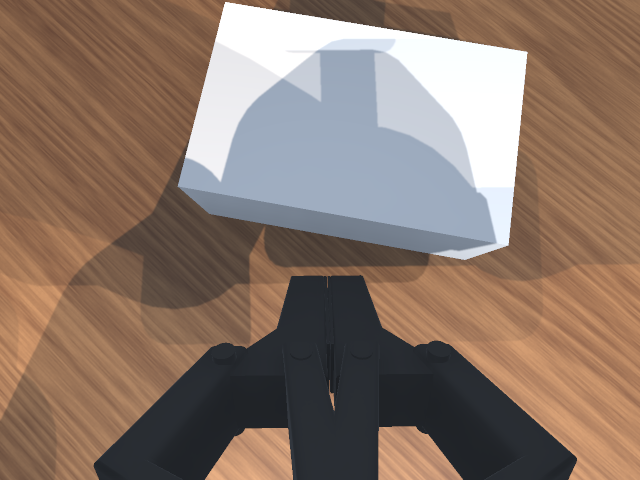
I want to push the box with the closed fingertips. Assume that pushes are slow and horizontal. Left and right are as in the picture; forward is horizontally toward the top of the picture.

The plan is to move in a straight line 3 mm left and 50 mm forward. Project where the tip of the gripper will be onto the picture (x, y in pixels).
(317, 132)

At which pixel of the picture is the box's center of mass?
(353, 140)

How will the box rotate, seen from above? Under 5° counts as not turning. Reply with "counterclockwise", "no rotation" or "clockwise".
clockwise

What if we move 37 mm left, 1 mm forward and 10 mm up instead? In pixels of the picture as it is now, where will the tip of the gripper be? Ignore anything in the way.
(183, 294)

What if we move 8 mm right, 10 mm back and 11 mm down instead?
(352, 332)

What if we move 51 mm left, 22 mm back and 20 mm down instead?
(166, 369)

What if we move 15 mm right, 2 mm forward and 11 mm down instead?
(375, 293)

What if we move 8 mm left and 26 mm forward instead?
(300, 208)

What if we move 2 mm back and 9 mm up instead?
(327, 304)
